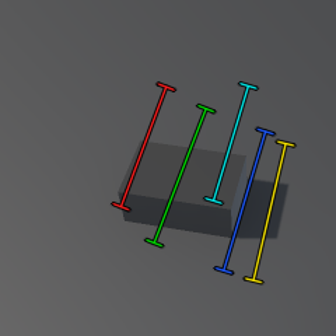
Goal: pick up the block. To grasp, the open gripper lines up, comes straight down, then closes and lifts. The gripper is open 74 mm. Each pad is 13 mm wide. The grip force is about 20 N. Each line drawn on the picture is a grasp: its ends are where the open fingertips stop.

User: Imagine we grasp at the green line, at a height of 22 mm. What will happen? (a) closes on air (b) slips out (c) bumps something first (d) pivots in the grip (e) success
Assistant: a
